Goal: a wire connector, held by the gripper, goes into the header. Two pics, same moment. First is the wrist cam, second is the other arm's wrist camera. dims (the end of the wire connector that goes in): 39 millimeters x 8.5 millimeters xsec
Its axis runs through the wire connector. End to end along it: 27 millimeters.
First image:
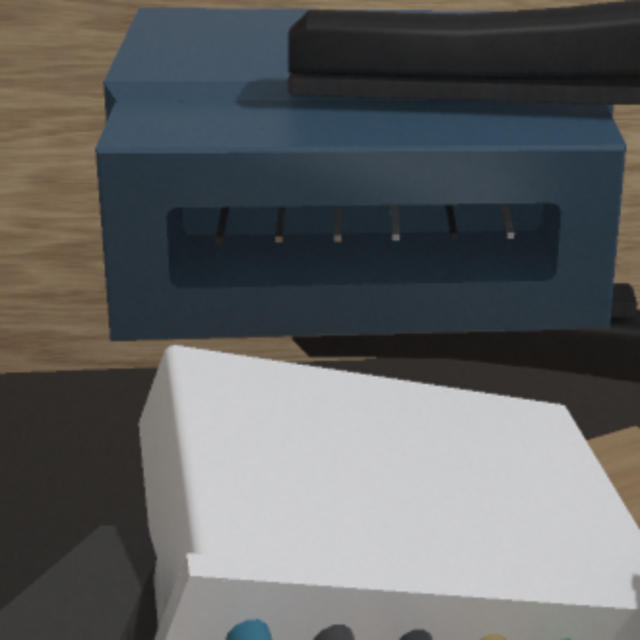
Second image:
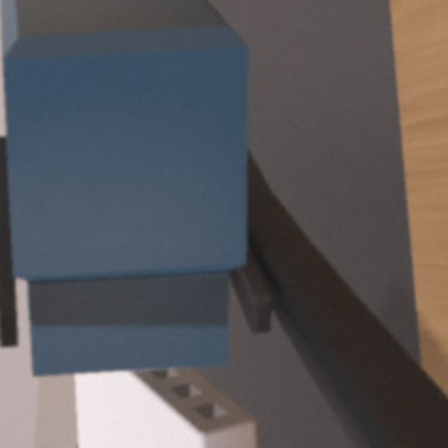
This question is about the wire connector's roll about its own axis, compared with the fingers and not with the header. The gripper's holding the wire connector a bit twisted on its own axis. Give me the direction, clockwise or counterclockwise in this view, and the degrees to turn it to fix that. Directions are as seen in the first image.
Counterclockwise, 19°
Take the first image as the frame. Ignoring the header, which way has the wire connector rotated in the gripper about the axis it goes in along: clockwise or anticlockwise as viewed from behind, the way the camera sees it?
clockwise
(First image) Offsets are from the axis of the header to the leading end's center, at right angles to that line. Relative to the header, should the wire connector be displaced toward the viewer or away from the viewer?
Toward the viewer
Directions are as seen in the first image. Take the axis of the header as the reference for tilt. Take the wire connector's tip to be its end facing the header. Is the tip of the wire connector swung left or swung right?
It's swung left.
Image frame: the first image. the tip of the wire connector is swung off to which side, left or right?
left
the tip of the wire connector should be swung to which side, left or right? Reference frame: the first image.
right
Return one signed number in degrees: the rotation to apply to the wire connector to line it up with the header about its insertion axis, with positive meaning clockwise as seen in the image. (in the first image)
-20
